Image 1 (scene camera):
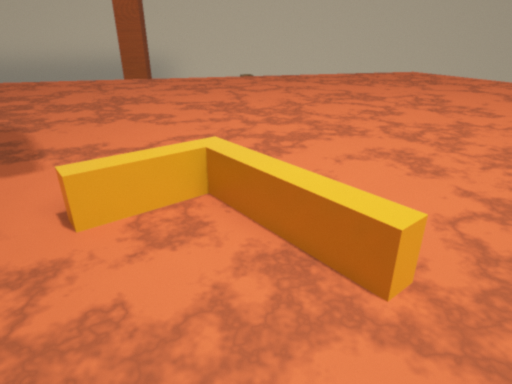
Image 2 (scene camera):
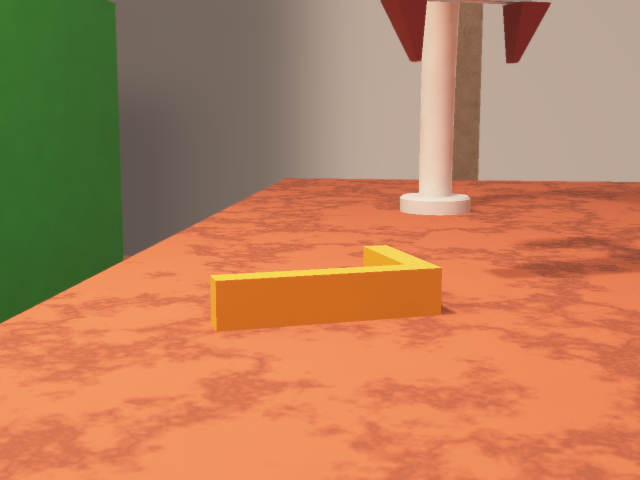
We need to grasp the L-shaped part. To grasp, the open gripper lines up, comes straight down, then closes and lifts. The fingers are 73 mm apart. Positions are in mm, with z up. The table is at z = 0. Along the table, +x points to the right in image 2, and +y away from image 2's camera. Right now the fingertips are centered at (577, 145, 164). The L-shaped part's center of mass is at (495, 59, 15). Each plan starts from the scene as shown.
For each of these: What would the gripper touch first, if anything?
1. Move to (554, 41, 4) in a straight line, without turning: The L-shaped part
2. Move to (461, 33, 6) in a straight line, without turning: The L-shaped part
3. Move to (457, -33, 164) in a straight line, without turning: Nothing
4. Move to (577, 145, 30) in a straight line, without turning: Nothing
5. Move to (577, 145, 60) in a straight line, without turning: Nothing
